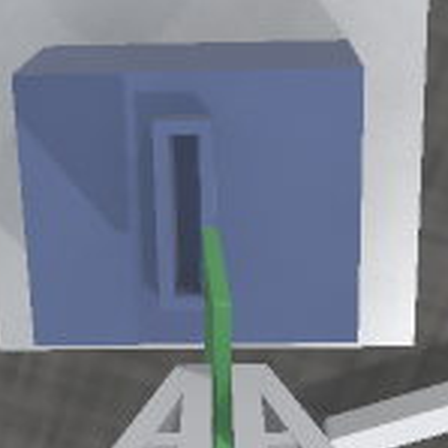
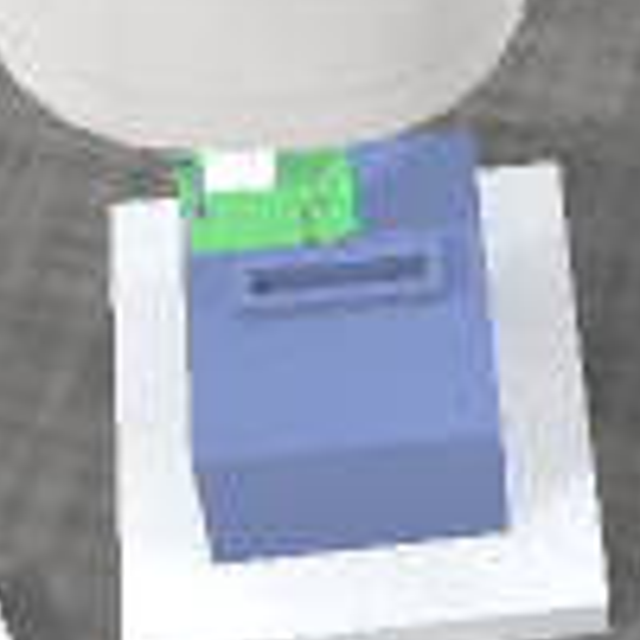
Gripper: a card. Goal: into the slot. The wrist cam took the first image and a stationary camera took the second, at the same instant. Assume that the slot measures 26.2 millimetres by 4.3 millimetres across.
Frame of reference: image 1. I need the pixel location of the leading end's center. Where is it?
[211, 305]
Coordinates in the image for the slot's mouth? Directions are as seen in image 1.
[185, 218]
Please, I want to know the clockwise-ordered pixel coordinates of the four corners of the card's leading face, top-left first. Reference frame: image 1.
[202, 227], [217, 226], [219, 380], [205, 380]
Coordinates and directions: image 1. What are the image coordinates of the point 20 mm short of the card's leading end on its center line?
[218, 358]
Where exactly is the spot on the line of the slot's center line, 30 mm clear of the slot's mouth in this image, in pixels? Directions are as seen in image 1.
[173, 281]
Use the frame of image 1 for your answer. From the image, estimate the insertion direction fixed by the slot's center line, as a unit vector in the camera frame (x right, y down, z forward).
[0.04, -0.36, 0.93]
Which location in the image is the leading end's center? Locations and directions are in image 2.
[273, 241]
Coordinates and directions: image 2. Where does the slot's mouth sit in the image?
[338, 272]
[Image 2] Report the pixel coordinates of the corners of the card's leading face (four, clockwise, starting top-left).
[190, 242], [356, 227], [356, 240], [190, 254]
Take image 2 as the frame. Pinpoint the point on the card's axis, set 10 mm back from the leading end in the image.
[268, 208]
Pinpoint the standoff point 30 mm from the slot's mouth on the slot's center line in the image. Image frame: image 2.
[322, 161]
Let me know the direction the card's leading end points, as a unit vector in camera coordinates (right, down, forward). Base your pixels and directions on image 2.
[-0.09, 0.52, 0.85]
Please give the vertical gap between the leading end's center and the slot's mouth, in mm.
17
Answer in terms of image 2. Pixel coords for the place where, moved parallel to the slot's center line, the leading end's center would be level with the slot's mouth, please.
[283, 302]
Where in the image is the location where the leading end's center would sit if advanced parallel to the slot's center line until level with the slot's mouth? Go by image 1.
[214, 268]
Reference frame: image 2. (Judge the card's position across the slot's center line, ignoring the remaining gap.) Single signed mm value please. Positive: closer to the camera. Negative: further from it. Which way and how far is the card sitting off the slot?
4
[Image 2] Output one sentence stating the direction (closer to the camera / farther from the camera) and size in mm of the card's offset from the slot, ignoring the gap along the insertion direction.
The card is 4 mm closer to the camera.
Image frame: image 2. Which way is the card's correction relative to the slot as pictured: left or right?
Right
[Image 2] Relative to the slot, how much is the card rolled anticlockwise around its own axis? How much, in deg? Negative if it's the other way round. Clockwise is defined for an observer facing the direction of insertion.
0
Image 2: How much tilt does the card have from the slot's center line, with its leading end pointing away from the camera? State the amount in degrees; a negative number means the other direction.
4
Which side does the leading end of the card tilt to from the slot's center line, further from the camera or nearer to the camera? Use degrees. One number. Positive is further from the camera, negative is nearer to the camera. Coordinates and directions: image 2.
4
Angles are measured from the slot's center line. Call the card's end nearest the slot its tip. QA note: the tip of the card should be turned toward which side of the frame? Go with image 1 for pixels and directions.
Right
